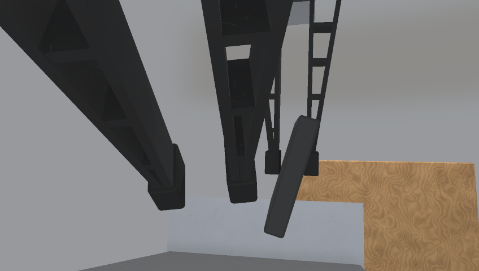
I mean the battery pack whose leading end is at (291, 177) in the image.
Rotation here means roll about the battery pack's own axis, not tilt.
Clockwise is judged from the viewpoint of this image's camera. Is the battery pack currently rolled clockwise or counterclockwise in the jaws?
Clockwise
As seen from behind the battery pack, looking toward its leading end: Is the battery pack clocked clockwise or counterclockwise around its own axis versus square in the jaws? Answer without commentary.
Counterclockwise
